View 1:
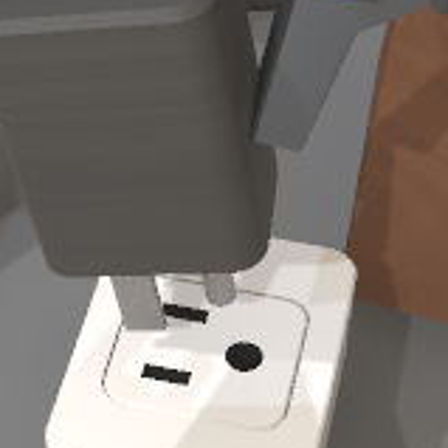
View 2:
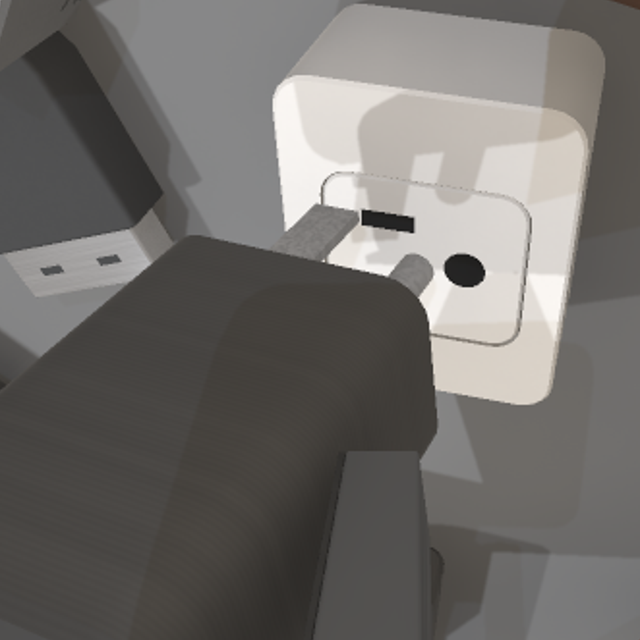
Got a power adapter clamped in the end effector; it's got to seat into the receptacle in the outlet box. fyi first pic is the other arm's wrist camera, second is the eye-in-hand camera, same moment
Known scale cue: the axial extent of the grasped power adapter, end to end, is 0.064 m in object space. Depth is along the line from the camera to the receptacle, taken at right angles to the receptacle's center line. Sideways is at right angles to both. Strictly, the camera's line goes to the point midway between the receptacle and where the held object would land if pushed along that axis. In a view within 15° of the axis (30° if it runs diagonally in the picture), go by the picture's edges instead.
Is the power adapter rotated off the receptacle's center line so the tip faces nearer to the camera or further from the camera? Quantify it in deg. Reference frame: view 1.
3 deg nearer
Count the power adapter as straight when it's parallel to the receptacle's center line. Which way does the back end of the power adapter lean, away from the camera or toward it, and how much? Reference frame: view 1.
Away from the camera, 3 degrees.
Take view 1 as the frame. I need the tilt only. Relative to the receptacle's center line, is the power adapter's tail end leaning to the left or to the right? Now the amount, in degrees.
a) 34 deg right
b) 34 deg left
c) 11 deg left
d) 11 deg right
c
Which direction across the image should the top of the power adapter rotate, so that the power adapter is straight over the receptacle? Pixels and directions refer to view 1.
Right
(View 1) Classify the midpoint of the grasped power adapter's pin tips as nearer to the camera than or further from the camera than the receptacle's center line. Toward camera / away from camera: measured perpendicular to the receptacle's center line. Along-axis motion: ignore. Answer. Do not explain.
Further
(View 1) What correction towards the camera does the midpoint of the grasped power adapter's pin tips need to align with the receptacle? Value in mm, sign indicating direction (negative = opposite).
5.3
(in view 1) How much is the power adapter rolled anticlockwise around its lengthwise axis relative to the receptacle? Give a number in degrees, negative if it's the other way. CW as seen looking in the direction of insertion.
6
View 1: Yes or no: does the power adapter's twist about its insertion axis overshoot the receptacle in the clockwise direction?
No
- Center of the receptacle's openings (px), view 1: (207,349)
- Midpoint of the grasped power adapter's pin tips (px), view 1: (185,298)
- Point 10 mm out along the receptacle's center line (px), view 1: (209,308)
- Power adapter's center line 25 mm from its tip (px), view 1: (154,181)
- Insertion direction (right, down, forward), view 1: [0.07, 0.62, 0.78]
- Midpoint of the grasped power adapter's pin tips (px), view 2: (379,258)
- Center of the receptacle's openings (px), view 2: (423,264)
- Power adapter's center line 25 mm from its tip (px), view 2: (277,376)
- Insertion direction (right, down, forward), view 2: [0.20, -0.63, 0.75]
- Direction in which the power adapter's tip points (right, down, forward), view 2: [0.39, -0.58, 0.71]
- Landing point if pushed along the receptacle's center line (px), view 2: (391,233)
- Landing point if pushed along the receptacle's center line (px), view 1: (184,322)
